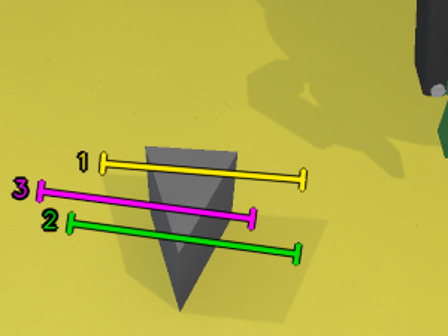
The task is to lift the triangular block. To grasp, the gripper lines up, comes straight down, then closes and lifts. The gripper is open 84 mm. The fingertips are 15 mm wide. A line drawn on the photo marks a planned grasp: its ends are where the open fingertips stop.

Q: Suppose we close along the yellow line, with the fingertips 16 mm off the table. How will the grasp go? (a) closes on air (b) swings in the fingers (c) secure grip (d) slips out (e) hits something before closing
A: a
